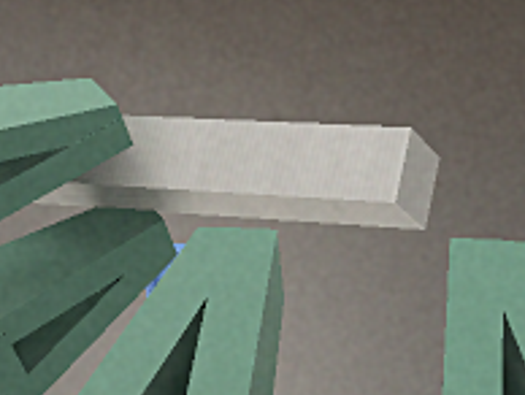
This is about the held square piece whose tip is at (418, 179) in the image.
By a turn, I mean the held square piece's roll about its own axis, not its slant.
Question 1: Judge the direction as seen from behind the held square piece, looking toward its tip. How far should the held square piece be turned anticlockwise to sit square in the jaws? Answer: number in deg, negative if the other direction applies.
32
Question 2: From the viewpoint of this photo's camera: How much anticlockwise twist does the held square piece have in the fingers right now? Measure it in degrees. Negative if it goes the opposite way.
32
